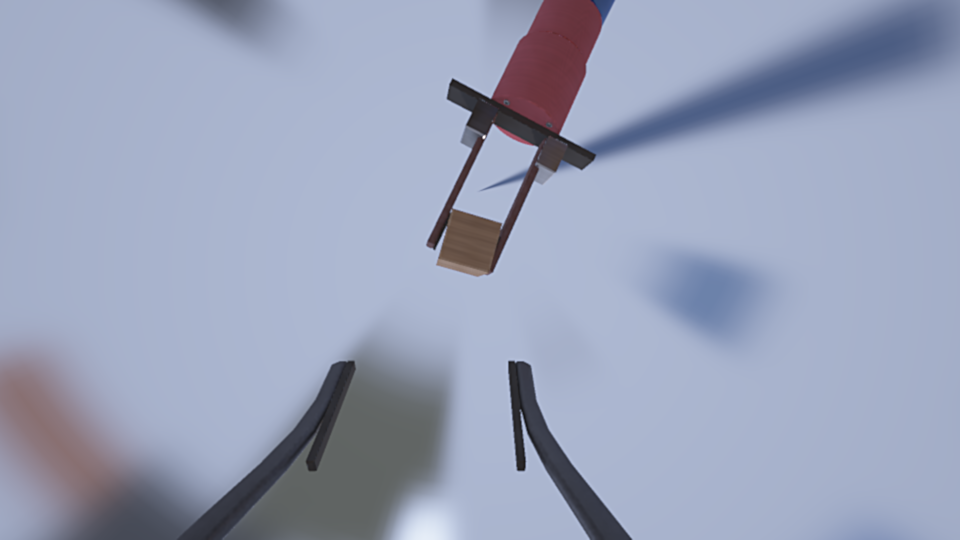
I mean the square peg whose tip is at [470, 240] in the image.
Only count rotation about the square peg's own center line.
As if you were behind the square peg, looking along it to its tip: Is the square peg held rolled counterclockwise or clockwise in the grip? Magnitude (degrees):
Clockwise, 10°
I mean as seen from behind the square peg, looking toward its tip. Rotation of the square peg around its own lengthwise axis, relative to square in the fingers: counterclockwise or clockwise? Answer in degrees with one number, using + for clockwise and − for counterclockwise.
10
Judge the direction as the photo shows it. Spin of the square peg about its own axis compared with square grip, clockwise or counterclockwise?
Counterclockwise
